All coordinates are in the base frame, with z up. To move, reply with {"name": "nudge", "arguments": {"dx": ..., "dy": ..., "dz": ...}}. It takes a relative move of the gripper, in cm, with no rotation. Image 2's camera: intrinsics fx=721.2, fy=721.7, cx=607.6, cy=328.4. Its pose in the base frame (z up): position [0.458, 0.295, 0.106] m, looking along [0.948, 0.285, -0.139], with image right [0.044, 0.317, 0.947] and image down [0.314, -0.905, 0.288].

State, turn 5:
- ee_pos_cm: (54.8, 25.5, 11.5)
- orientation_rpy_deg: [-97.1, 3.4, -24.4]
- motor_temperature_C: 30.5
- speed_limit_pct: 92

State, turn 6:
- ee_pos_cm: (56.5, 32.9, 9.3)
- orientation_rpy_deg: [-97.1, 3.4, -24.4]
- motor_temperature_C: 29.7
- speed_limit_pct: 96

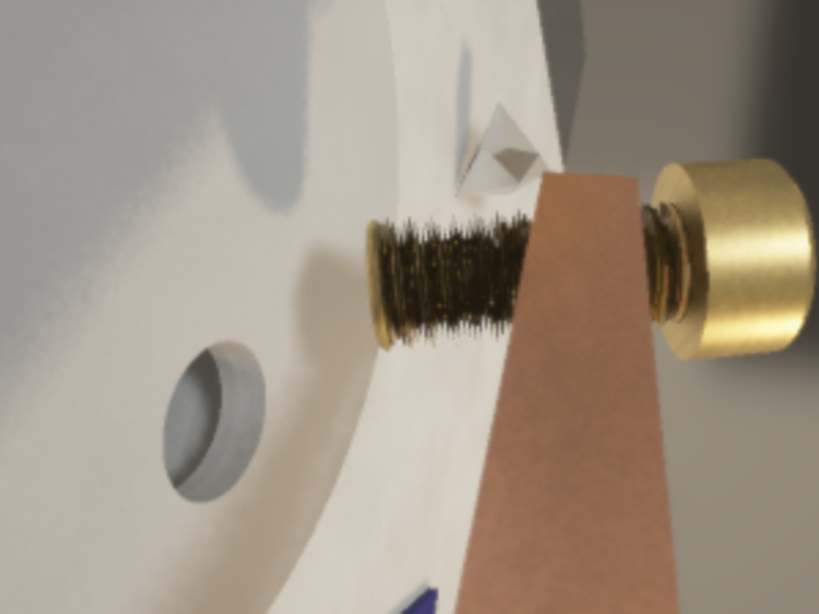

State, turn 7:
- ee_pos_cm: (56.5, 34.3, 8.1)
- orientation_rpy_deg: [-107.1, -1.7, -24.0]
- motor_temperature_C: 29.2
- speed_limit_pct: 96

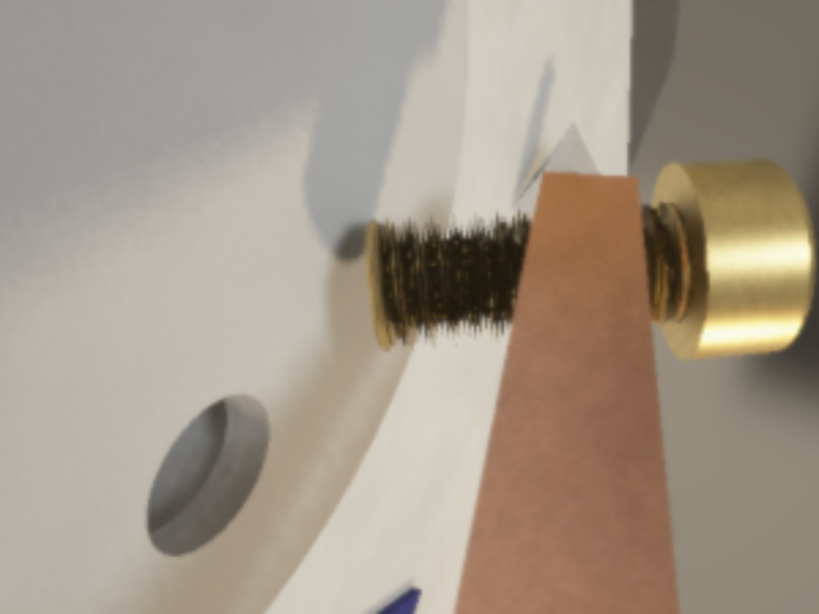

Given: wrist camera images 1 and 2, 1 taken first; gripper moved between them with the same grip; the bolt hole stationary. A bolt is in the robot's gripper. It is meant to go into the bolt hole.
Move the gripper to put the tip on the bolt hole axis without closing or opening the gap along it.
{"name": "nudge", "arguments": {"dx": -0.5, "dy": -3.1, "dz": 0.0}}
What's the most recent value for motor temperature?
29.2 C
